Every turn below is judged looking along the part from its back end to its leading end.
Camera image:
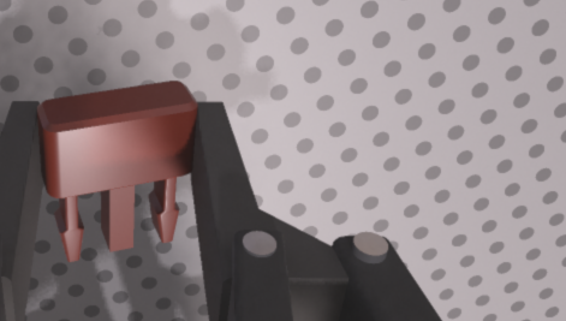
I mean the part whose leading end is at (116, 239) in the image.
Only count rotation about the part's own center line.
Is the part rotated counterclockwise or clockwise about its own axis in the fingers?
Counterclockwise
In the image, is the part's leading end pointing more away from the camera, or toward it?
Away
